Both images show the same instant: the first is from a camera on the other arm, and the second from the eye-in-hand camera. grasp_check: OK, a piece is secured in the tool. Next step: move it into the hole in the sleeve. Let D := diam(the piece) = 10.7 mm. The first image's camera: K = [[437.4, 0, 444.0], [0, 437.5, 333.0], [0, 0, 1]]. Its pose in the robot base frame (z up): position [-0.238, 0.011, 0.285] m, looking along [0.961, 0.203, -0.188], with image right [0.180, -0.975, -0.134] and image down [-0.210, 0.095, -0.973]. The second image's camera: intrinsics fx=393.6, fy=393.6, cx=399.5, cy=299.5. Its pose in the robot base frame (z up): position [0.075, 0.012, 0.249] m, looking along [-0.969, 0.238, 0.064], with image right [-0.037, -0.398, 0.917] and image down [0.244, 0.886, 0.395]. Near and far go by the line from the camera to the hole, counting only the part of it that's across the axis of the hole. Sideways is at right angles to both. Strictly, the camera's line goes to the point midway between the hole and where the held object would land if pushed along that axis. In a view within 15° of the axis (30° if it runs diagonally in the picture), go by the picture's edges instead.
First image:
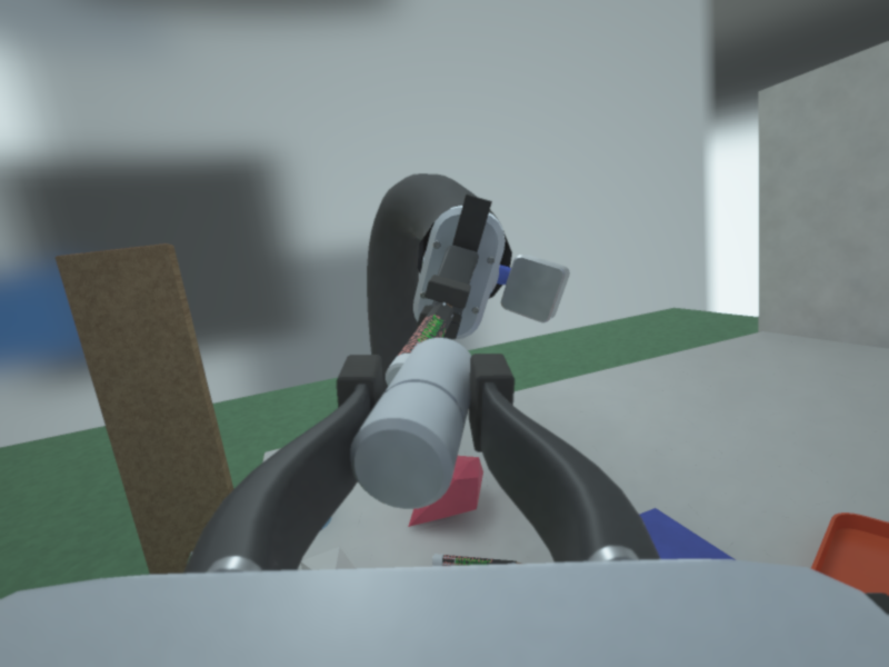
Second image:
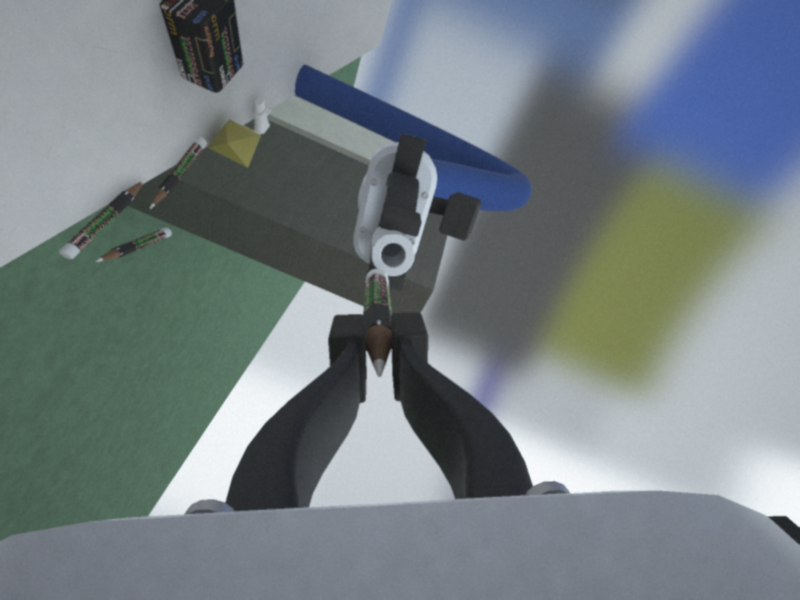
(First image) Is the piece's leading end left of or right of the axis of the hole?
Left
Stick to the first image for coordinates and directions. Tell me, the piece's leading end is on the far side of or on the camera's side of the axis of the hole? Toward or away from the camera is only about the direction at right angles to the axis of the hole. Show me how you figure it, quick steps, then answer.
Leading end at [401, 380], hole at [441, 370]
Gap along the axis ≈ 2.0 mm
Pushed straight in, it lands at [399, 382]
Its miss has a component of 30.2 px away from the camera
Scale that way ≈ 2.97 px/mm
Offset = 30.2 / 2.97 = 10.2 mm
Answer: Far side
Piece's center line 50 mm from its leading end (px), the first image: [432, 330]
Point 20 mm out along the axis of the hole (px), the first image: [451, 347]
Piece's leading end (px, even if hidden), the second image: [377, 279]
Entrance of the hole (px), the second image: [393, 255]
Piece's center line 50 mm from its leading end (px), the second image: [377, 311]
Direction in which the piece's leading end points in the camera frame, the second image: [-0.06, -0.28, 0.96]
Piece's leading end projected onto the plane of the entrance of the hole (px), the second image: [376, 278]
